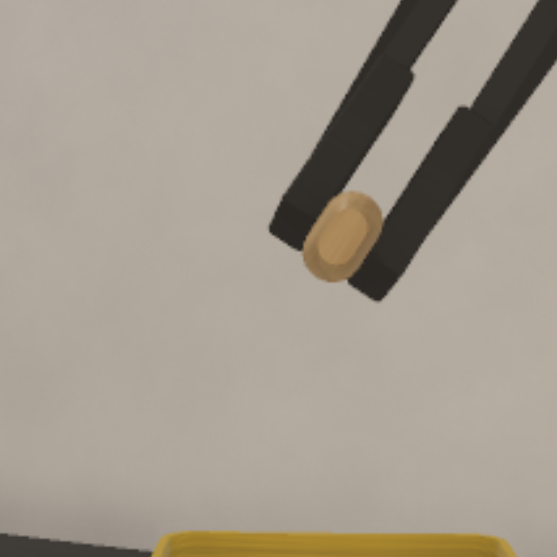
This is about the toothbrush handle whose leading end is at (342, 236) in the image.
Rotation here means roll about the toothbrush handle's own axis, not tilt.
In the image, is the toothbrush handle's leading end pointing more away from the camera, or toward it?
Toward
